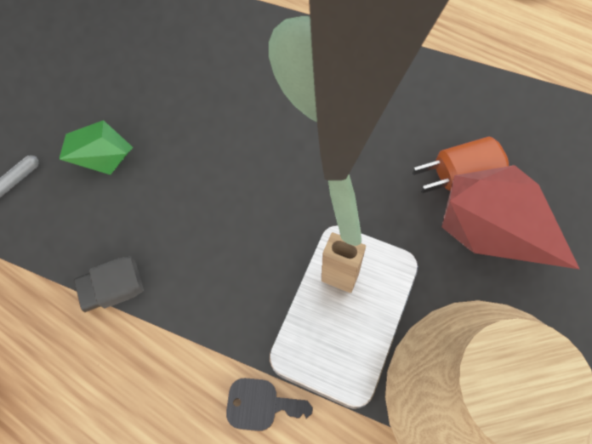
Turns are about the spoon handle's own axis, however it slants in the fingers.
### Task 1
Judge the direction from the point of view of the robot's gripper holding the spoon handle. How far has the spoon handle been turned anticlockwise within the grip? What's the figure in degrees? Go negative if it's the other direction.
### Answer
-25
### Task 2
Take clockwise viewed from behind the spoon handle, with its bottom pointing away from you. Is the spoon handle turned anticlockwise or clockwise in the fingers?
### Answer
Clockwise
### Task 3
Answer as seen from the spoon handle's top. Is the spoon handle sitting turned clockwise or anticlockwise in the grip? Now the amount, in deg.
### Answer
Clockwise, 25 degrees
